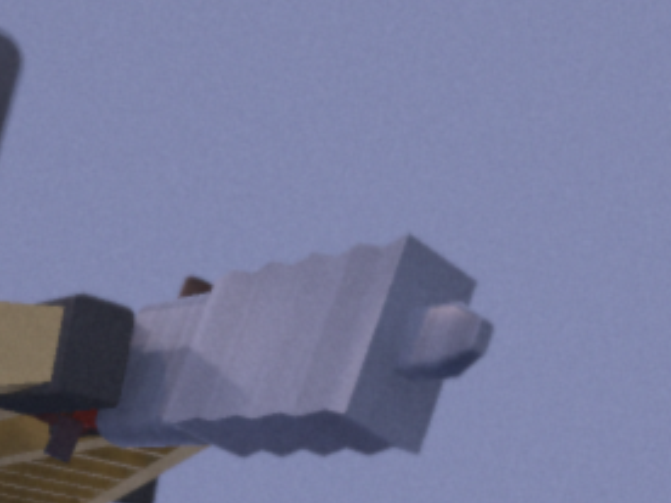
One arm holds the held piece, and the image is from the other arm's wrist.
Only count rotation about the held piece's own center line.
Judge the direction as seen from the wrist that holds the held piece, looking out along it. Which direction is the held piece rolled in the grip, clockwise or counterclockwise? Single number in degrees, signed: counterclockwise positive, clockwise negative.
+12
